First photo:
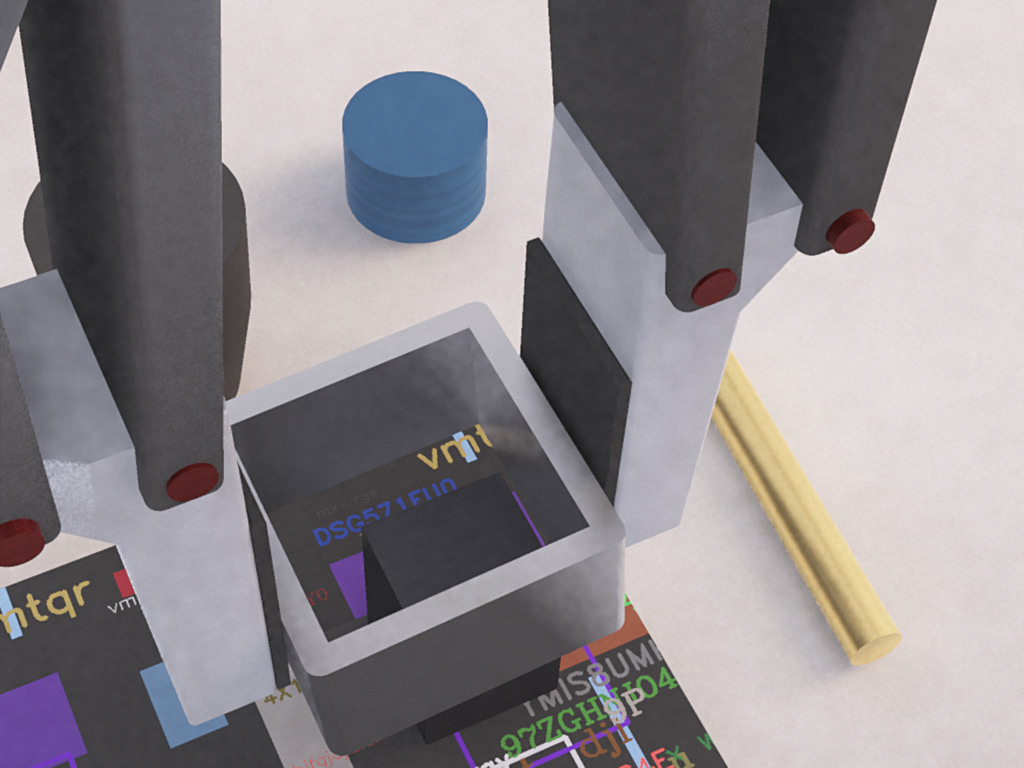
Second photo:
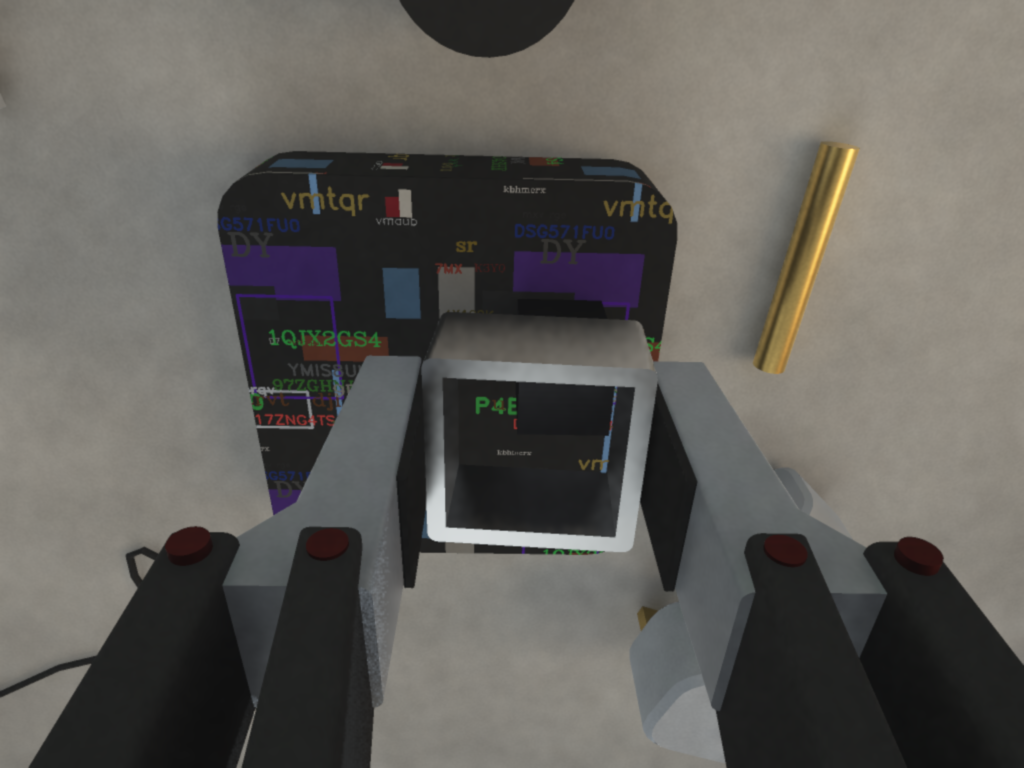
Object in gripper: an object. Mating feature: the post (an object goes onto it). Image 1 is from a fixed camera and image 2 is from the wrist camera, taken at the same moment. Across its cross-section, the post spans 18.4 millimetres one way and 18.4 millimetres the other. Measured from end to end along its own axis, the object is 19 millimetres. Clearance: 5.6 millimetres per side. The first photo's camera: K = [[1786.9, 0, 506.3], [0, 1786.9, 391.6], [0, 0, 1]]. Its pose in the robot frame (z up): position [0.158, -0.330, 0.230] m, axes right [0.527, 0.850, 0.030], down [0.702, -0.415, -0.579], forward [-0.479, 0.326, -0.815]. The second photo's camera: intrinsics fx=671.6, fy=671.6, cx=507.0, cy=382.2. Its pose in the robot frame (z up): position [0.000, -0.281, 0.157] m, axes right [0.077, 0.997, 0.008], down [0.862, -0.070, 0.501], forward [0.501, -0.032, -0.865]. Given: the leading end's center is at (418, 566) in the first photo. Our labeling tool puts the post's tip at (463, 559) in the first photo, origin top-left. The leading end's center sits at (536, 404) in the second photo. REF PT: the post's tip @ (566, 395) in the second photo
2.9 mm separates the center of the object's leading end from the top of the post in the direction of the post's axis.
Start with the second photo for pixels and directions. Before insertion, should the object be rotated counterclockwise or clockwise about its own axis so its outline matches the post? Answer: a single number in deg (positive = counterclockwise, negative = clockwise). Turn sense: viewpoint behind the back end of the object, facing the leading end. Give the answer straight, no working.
0
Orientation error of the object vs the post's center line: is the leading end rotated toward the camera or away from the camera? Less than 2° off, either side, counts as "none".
Away
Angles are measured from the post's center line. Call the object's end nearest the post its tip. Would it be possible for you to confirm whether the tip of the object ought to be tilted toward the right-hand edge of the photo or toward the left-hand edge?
It ought to be tilted toward the left-hand edge.
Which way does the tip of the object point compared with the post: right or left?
Right
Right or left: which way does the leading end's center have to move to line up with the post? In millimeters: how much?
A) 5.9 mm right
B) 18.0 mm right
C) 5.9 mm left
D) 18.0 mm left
A
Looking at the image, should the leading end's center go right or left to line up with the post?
Right
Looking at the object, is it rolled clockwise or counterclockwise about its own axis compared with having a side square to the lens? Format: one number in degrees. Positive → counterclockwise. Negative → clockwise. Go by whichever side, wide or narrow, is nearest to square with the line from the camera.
-1
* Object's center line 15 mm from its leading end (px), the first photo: (406, 496)
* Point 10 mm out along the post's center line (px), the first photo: (464, 514)
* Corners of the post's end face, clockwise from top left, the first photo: (361, 526), (500, 471), (568, 592), (424, 652)
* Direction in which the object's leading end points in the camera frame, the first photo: [0.04, 0.58, 0.81]
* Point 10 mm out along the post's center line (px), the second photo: (571, 424)
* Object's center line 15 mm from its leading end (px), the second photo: (534, 447)
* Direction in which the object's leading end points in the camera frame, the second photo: [0.06, -0.47, 0.88]
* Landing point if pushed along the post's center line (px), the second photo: (535, 395)
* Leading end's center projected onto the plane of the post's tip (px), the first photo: (418, 579)
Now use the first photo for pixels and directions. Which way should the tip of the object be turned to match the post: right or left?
Left
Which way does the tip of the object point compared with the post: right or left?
Right
